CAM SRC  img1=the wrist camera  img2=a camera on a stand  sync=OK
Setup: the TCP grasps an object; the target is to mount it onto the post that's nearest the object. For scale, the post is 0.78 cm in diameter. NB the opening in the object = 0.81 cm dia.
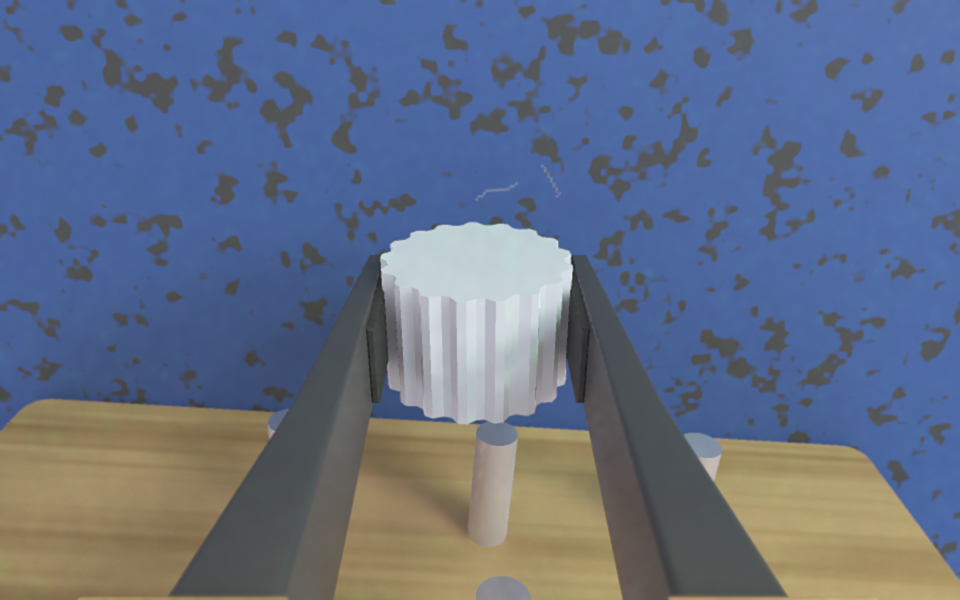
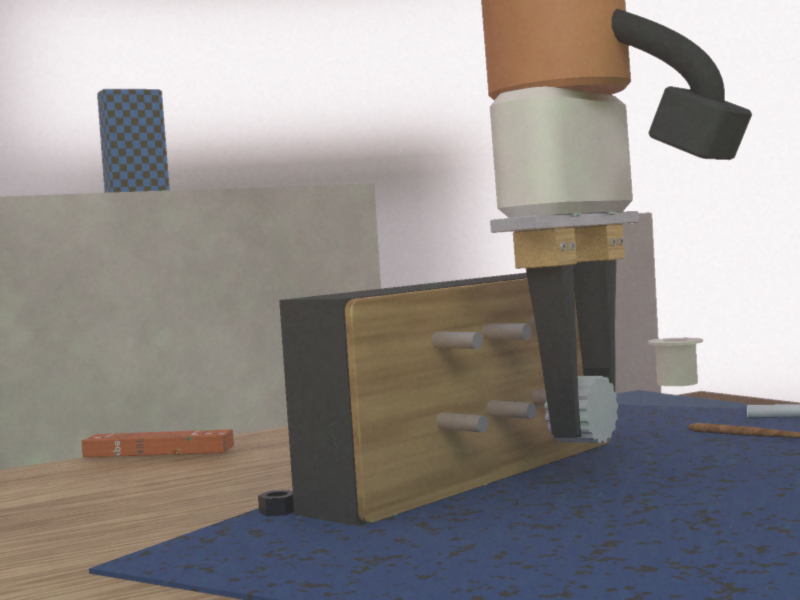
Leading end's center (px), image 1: (476, 370)
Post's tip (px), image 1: (497, 433)
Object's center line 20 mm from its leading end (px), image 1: (476, 268)
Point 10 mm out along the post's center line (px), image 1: (501, 388)
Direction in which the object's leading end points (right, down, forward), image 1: [0.00, 0.89, 0.46]
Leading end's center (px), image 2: (561, 408)
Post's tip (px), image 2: (531, 410)
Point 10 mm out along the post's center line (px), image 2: (548, 412)
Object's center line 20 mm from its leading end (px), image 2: (598, 409)
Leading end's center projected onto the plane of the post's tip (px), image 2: (537, 406)
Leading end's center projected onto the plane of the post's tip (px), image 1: (471, 435)
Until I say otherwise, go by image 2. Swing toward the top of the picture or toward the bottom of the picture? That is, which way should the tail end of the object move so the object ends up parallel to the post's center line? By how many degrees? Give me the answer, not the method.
Down, 2 degrees
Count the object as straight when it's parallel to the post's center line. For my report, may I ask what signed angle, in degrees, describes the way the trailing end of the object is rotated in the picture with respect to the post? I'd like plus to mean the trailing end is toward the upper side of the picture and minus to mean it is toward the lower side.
+2°
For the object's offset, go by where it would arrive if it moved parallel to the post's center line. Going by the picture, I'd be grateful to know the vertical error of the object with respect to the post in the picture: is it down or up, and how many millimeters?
Up, 2 mm
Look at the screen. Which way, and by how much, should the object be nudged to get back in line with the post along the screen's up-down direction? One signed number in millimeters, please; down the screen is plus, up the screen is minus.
+2 mm
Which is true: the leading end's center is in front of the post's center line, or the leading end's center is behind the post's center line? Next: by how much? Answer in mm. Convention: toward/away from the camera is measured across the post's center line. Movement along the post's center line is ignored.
Behind, 5 mm
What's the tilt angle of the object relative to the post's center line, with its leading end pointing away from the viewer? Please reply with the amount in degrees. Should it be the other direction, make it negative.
-4
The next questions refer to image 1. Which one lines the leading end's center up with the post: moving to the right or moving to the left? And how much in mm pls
Right, 5 mm
